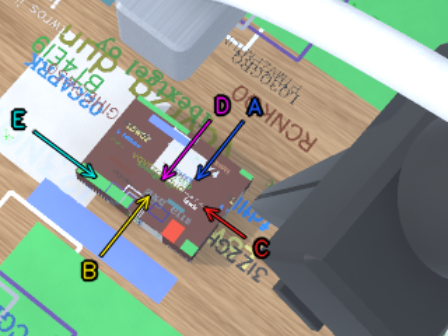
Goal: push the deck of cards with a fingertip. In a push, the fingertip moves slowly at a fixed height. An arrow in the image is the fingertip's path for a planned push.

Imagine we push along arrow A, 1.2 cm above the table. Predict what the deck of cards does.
It slides, and turns clockwise by about 20° (seen from above).
